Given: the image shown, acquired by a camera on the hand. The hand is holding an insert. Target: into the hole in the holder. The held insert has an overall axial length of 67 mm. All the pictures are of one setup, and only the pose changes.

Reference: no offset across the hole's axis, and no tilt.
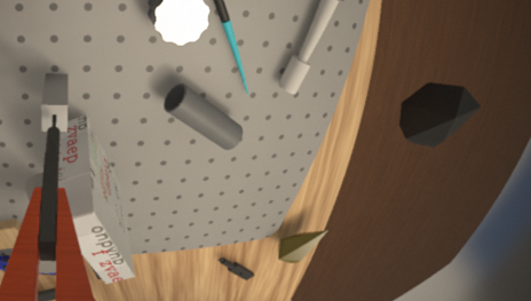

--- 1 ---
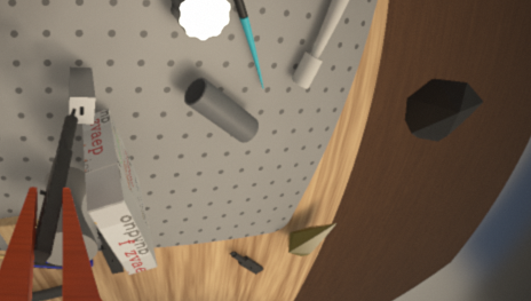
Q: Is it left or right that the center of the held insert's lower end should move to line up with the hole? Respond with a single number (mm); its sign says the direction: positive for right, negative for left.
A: 3.8

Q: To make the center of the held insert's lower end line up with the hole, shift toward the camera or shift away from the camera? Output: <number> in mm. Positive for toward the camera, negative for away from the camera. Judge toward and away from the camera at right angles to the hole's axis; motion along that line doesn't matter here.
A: -7.0

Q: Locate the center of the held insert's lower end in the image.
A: (73, 111)

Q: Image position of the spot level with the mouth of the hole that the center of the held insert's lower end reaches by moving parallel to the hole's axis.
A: (73, 98)

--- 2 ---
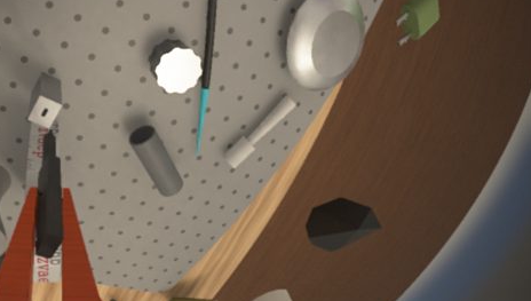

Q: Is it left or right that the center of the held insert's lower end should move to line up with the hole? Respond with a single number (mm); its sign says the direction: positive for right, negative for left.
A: -2.5

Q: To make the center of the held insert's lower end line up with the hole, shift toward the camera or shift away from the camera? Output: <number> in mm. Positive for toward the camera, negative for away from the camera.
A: 2.1

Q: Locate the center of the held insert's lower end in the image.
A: (49, 133)

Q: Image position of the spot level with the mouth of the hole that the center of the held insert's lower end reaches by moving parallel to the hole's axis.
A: (49, 116)

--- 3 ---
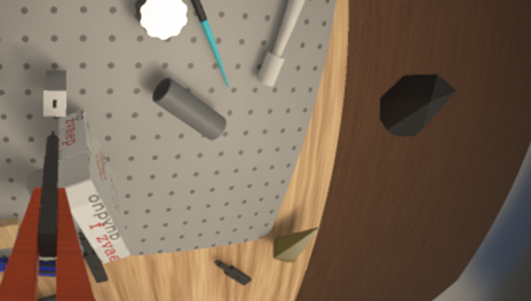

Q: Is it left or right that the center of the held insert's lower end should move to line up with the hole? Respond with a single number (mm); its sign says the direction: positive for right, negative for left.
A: -0.2

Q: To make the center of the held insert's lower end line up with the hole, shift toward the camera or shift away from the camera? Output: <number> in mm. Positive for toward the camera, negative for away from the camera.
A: 2.6

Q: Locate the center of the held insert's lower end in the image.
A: (53, 134)

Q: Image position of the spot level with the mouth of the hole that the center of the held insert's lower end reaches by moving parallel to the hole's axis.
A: (54, 108)

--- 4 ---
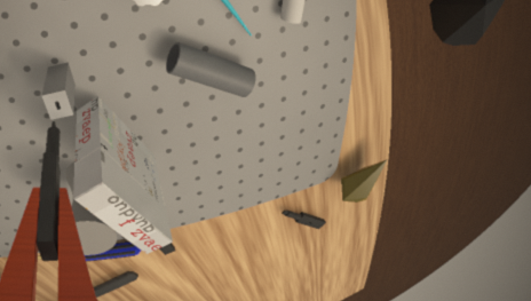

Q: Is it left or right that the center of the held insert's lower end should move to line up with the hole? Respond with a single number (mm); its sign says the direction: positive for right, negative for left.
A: 0.5

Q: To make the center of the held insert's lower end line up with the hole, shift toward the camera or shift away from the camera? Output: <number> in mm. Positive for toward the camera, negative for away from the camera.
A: -1.2

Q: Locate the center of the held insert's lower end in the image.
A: (54, 125)

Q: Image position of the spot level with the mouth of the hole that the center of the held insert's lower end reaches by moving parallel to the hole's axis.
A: (57, 103)

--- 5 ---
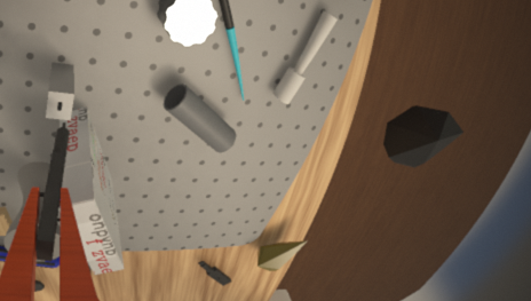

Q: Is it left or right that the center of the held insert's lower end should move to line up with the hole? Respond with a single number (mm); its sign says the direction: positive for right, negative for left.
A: -2.3

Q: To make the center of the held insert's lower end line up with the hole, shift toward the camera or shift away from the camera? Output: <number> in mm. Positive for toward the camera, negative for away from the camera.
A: 3.6

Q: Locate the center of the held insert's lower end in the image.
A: (64, 126)

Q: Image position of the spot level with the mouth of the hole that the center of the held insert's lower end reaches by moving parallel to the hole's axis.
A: (64, 113)

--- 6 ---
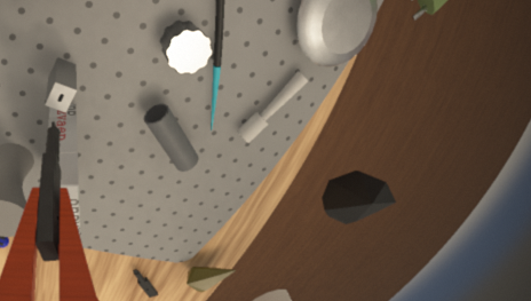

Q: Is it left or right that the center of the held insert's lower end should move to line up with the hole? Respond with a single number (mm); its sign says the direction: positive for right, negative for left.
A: 2.4

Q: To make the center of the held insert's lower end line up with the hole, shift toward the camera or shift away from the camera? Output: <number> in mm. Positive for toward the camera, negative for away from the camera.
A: -2.3

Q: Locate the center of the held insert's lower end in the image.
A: (54, 125)

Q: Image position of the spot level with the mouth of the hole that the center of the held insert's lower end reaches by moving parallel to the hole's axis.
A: (56, 93)

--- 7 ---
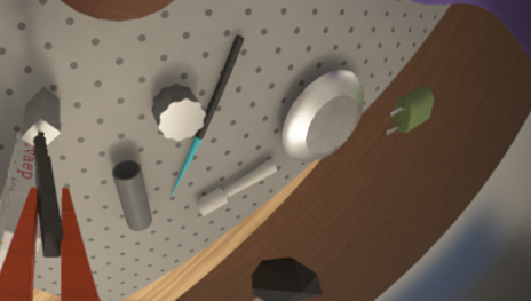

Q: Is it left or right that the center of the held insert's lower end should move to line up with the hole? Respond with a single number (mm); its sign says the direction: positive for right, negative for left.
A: 0.6

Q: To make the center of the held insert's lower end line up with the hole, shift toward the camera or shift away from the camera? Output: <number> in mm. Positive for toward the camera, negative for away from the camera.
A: -2.2

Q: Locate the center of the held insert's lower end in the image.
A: (39, 134)

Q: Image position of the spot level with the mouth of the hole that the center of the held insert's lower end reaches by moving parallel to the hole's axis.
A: (39, 131)
